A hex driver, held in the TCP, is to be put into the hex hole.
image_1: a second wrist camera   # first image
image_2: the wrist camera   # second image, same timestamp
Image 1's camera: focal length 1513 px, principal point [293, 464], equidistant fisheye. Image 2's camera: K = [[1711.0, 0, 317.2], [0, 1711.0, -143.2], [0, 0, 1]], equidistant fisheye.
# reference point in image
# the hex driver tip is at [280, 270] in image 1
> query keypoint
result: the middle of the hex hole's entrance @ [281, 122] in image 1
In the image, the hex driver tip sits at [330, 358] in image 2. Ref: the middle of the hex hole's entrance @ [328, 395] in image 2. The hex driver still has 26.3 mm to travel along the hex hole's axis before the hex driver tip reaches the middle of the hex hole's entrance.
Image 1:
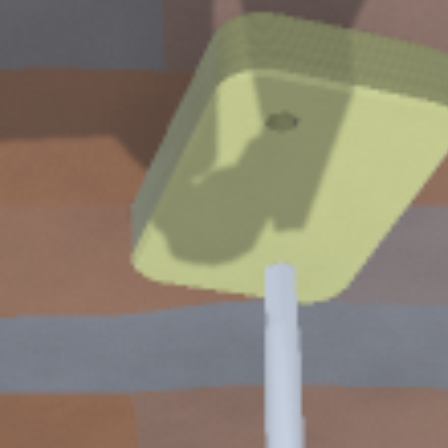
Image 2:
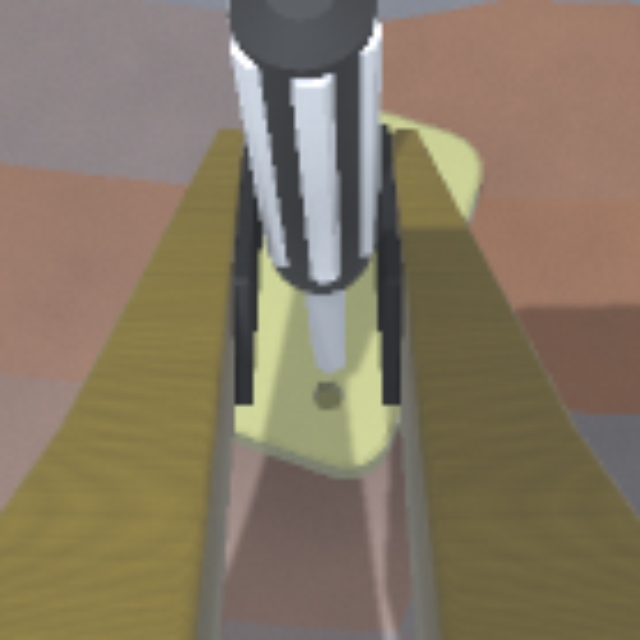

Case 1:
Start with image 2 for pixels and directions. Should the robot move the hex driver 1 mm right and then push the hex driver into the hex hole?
No. That move goes the wrong way. Roll the hex driver 20 degrees clockwise, as seen from its back end. Shift the hex driver 1 mm left. Then push it straight in.
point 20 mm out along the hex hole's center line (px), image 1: [286, 234]
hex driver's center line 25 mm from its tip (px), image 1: [284, 429]
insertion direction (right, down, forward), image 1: [-0.04, -0.91, 0.41]
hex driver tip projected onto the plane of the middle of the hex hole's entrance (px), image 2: [335, 398]
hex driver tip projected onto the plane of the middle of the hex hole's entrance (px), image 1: [274, 120]
